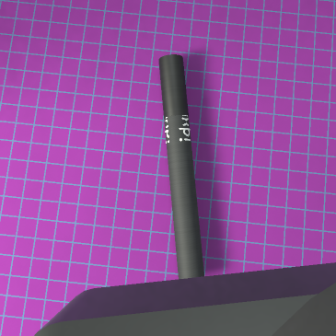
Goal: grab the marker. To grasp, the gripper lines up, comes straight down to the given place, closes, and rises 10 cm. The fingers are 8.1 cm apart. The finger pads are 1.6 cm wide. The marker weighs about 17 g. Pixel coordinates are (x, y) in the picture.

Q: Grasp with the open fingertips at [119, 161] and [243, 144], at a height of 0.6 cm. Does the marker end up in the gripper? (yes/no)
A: yes
